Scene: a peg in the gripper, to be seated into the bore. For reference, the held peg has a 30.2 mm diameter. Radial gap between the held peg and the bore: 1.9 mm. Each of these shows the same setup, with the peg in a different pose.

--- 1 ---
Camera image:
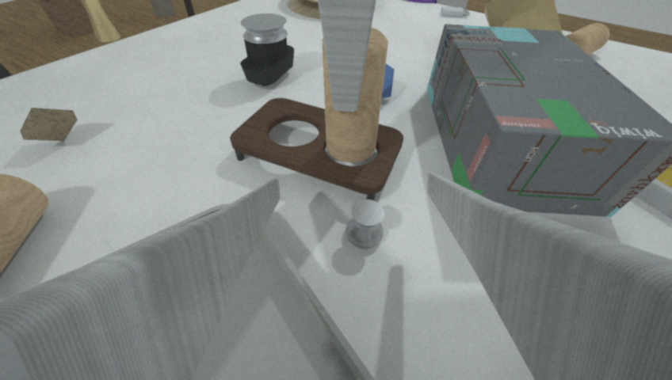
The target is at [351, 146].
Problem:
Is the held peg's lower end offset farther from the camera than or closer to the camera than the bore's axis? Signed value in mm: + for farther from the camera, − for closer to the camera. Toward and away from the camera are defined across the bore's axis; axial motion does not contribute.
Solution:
-3
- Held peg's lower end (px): [350, 147]
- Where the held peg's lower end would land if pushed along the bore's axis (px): [350, 149]
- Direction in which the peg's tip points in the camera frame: [0.00, 0.66, 0.75]
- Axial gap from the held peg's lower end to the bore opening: 1 mm

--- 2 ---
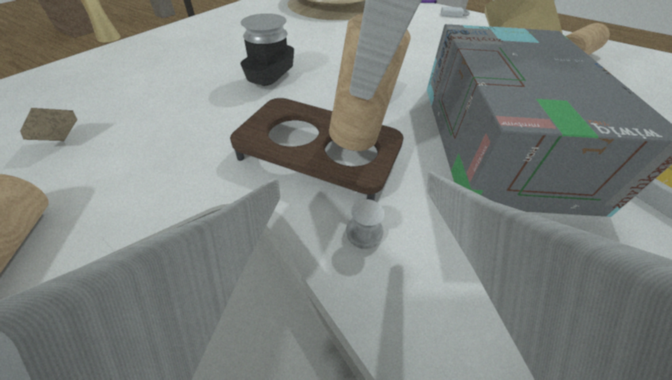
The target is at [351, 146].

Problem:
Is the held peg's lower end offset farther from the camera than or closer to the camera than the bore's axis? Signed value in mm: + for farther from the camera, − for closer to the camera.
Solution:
4
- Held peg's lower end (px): [352, 136]
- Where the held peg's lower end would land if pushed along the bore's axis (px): [352, 142]
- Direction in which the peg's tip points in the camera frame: [-0.16, 0.64, 0.75]
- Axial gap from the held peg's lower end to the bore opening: 5 mm

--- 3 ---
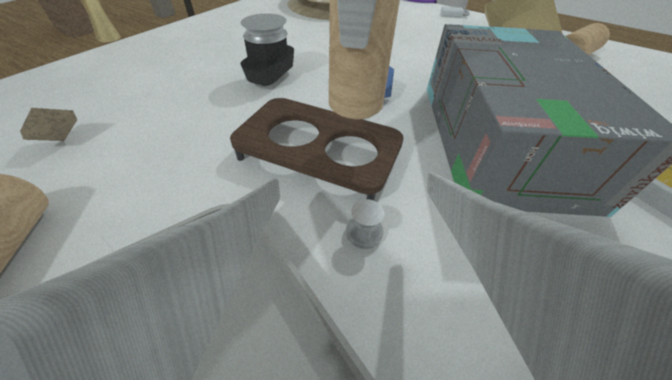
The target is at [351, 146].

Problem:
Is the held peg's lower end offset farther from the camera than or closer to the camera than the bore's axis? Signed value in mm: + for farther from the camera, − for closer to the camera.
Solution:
0
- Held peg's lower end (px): [355, 105]
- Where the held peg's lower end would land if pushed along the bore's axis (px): [351, 146]
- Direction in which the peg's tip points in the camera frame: [-0.04, 0.68, 0.73]
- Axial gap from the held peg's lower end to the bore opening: 29 mm

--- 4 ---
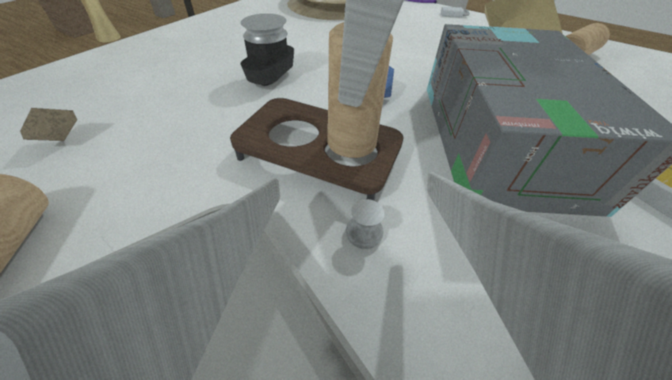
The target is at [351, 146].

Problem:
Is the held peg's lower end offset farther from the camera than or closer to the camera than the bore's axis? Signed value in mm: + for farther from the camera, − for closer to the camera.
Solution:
0
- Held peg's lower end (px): [351, 144]
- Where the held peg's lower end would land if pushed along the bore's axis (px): [351, 146]
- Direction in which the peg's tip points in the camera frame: [-0.04, 0.68, 0.73]
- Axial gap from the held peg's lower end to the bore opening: 2 mm

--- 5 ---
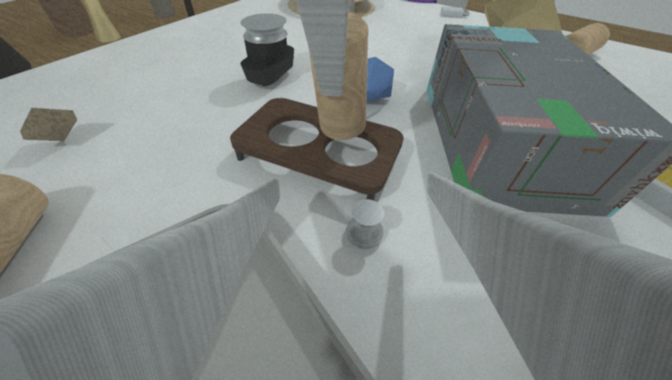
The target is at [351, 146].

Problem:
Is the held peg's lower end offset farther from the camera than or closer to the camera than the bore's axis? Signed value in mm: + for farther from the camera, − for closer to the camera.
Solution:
18
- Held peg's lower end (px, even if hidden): [342, 125]
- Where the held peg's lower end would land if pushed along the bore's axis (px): [342, 128]
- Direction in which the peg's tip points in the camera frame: [0.05, 0.55, 0.83]
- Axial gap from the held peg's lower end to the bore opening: 3 mm

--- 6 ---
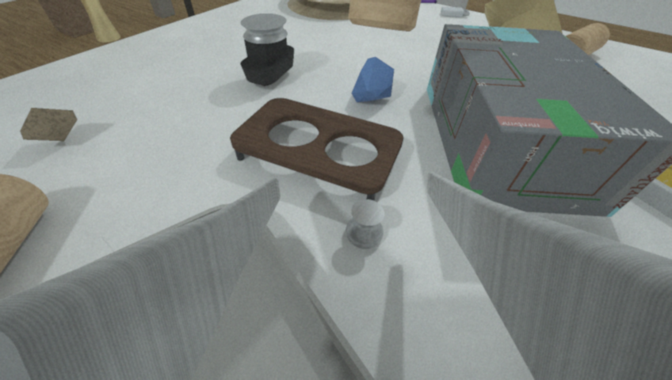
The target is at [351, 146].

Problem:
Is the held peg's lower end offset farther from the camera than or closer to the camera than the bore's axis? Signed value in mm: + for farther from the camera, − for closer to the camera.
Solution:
-2
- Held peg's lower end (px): [380, 27]
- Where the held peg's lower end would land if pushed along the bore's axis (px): [365, 149]
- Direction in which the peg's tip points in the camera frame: [-0.12, 0.88, 0.45]
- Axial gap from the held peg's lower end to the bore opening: 71 mm

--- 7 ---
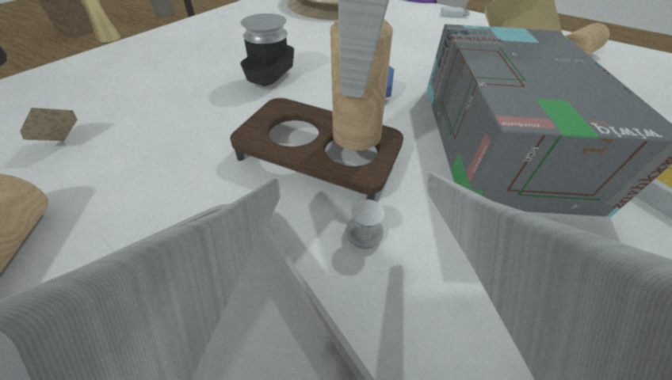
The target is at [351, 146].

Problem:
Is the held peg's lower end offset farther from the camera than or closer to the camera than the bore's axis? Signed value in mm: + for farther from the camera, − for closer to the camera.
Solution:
6
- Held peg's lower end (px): [356, 137]
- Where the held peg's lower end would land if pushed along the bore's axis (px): [356, 140]
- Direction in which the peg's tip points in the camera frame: [0.00, 0.69, 0.72]
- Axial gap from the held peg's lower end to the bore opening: 3 mm

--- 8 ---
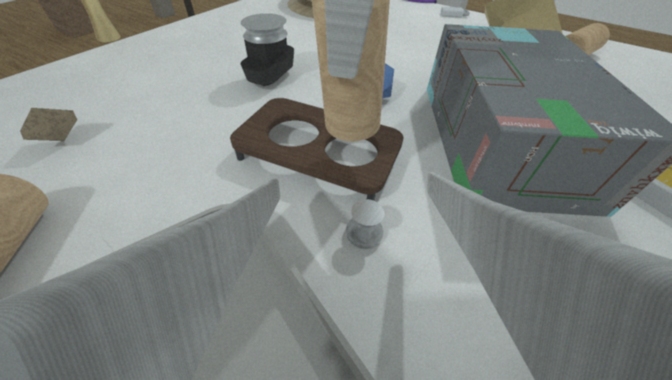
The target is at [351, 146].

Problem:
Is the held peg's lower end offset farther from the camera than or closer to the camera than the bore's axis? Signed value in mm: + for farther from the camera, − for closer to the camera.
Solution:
-9
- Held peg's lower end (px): [352, 125]
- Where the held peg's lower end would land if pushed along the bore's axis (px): [350, 155]
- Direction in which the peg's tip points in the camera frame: [0.04, 0.61, 0.79]
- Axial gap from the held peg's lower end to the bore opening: 22 mm
